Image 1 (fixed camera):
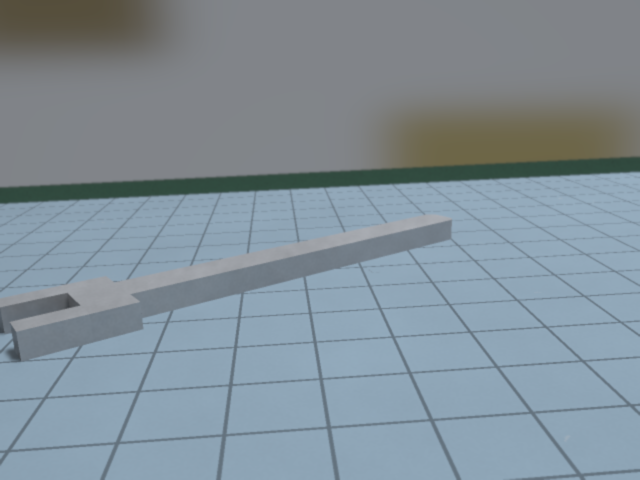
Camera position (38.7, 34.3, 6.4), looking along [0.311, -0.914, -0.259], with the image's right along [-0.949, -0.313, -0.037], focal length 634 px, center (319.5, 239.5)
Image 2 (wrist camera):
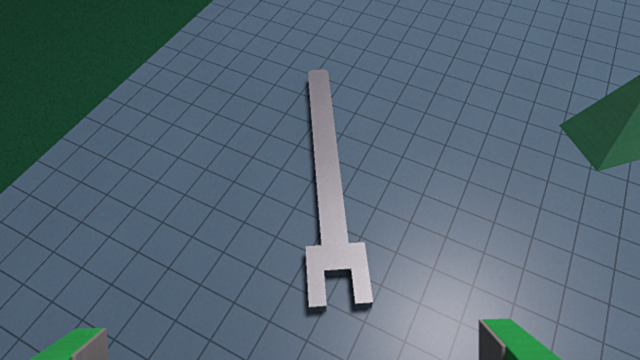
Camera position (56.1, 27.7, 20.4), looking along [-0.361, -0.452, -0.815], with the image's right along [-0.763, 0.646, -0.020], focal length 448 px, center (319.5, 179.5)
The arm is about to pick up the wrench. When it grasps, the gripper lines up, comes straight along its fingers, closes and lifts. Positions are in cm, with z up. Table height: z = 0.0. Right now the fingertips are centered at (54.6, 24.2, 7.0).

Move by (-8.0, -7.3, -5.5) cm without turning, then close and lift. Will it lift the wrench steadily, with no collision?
No
